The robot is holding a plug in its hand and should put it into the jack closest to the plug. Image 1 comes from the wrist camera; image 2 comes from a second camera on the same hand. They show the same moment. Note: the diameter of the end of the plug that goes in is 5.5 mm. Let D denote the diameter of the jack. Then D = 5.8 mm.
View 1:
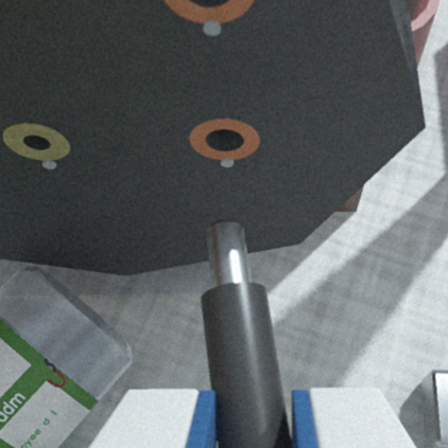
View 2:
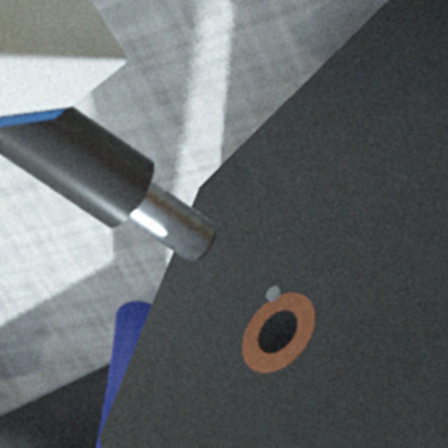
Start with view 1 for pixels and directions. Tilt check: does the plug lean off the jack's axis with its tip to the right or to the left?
left

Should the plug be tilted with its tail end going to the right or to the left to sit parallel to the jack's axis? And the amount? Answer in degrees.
8° left

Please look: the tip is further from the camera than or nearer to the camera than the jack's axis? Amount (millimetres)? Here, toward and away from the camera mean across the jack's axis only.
3.6 mm further
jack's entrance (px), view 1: x=224, y=140
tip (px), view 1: x=224, y=225
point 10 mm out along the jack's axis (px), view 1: x=223, y=198
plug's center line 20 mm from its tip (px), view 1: x=242, y=357
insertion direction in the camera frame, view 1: [-0.01, -0.91, 0.41]
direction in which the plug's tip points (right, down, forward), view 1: [-0.15, -0.90, 0.40]
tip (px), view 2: x=204, y=244
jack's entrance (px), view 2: x=277, y=331
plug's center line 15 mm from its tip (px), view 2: x=101, y=174
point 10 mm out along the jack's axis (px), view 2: x=218, y=280
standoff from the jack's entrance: 12.5 mm
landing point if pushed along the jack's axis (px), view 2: x=276, y=307
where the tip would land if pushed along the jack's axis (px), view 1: x=225, y=154
